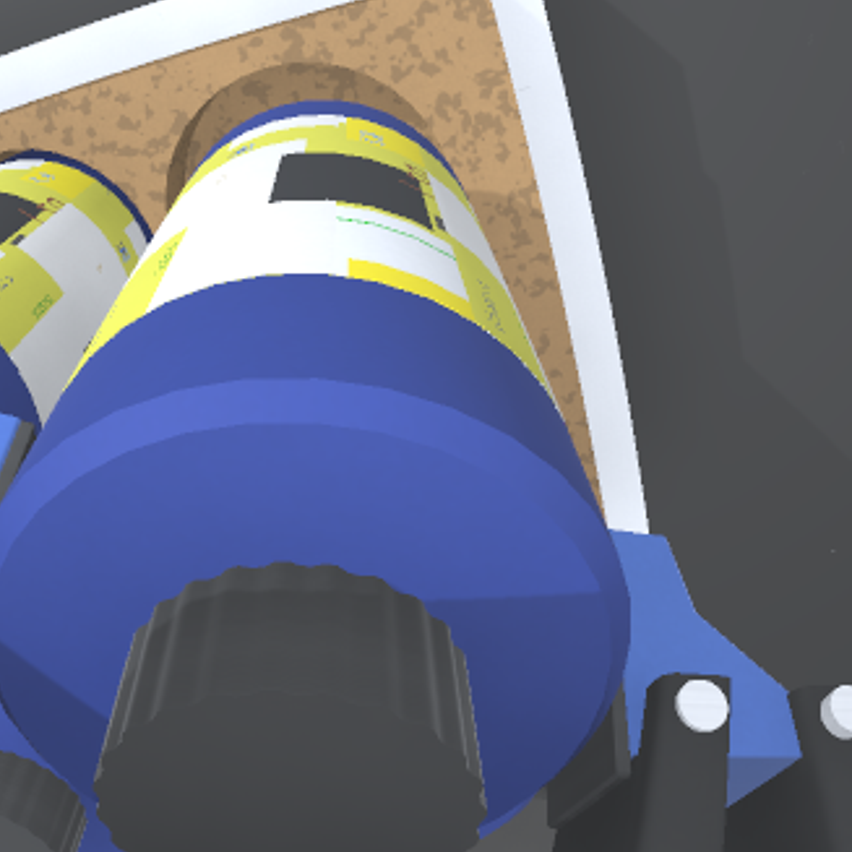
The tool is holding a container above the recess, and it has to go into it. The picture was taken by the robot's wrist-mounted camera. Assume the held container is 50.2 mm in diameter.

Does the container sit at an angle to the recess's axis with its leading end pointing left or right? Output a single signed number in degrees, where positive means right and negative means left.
-3
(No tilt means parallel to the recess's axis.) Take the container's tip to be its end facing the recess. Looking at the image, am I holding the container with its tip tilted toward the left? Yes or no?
Yes
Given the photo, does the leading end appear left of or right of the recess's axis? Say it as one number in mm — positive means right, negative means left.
5
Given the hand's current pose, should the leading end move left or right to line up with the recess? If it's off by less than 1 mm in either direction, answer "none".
Left
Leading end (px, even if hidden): [324, 244]
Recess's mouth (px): [307, 207]
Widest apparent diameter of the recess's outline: 290 px
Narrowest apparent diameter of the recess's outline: 277 px
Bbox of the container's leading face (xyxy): [189, 110, 459, 366]
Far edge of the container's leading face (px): [287, 362]
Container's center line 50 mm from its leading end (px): [316, 378]
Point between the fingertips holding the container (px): [306, 527]
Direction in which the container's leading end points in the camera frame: [0.01, -0.34, 0.94]
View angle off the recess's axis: 17°
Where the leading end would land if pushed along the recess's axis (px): [333, 209]
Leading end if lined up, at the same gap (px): [295, 242]
